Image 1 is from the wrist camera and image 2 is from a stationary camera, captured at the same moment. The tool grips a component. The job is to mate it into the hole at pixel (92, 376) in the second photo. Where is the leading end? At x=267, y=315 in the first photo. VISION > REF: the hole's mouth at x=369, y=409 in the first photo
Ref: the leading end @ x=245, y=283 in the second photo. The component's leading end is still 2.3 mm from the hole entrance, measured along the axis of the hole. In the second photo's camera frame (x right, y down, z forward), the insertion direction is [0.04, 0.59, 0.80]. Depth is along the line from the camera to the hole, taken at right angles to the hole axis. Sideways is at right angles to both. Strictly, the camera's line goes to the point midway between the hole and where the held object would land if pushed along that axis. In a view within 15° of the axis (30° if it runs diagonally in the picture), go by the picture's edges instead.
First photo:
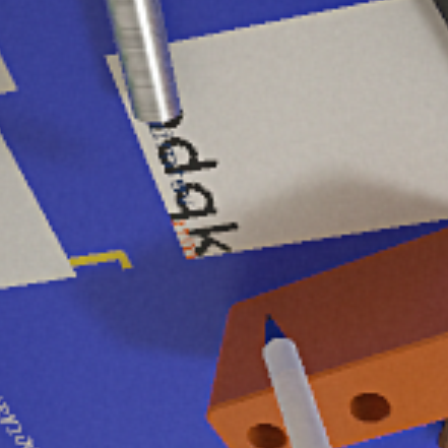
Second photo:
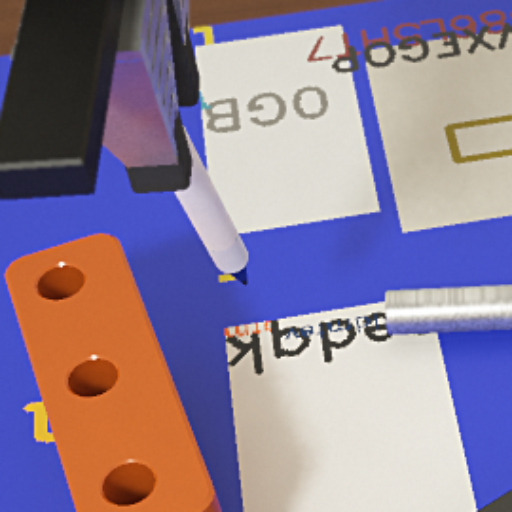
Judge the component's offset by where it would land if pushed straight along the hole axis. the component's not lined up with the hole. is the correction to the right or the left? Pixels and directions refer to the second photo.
to the left

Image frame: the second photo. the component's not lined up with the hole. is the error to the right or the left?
to the right

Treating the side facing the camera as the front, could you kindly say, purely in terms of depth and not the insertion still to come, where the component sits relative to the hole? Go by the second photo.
Behind it

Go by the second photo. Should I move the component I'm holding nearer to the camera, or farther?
I should move it nearer.

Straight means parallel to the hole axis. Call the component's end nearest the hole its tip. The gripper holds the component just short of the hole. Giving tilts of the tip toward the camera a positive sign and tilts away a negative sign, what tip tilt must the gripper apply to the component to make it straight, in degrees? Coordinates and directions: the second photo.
+16°

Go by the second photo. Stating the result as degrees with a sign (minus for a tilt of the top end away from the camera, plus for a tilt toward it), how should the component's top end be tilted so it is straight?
-16°

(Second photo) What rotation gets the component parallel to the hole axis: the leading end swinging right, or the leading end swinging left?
left

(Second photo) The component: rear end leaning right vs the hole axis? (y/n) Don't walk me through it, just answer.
no
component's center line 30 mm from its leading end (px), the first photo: x=296, y=403
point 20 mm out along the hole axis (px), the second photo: x=67, y=314
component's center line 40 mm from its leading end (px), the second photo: x=198, y=196
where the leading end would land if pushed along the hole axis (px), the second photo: x=247, y=290
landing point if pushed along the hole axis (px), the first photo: x=268, y=309
